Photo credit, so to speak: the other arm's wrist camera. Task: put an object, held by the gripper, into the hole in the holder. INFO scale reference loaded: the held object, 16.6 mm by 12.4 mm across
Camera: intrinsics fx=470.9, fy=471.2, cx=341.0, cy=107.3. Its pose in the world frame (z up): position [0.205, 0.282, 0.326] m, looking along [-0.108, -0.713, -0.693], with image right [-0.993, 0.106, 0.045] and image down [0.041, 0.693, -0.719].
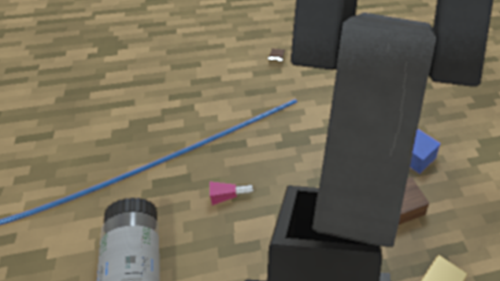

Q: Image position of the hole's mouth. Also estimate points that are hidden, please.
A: [328, 214]
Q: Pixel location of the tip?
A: [359, 216]
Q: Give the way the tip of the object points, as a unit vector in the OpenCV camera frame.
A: [-0.15, 0.95, 0.27]
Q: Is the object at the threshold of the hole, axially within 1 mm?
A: yes
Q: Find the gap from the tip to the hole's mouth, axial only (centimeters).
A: 0.06
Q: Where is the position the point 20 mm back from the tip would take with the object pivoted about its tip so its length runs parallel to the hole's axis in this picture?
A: [371, 101]
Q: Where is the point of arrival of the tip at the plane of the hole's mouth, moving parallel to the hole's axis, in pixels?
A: [358, 219]
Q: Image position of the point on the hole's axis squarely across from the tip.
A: [329, 211]
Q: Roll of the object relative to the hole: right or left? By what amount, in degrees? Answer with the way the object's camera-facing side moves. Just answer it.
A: 8 degrees left
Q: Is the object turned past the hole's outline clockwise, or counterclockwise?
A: clockwise
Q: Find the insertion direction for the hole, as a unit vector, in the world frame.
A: [0.10, 0.46, -0.88]
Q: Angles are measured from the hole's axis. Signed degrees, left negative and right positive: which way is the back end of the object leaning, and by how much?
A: +3°
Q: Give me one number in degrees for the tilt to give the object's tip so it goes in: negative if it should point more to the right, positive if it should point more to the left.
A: -3°
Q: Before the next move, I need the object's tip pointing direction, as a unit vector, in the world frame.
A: [0.16, 0.46, -0.88]
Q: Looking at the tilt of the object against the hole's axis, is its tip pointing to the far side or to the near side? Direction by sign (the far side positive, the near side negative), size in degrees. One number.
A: 0
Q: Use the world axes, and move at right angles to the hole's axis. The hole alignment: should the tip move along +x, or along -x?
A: +x
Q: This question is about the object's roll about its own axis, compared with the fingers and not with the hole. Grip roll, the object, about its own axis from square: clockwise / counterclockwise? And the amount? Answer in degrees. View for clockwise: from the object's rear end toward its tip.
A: 0 degrees
